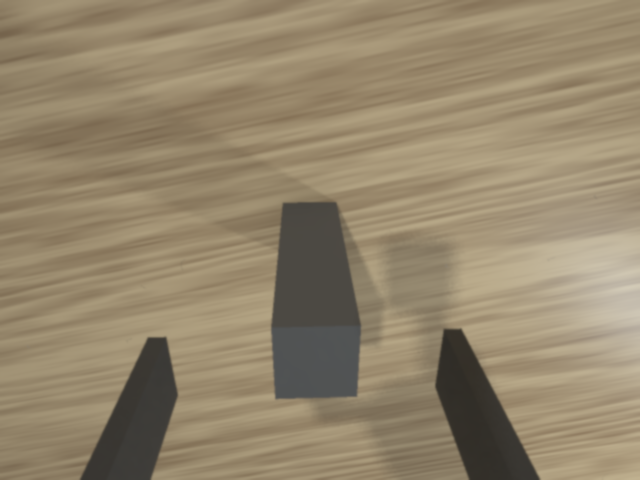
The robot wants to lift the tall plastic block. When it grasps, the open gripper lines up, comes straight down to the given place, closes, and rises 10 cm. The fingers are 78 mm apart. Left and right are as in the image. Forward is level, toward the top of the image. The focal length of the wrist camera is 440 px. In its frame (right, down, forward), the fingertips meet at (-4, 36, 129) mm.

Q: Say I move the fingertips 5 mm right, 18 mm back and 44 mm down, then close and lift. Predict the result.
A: It's held firmly, and lifts cleanly.

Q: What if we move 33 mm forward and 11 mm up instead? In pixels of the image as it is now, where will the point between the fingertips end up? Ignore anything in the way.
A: (306, 289)

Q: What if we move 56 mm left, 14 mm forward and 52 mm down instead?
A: (156, 242)

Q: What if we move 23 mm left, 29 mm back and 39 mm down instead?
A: (250, 352)

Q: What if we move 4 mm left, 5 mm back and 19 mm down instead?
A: (296, 335)

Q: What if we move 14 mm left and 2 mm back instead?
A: (259, 369)

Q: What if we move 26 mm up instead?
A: (308, 438)
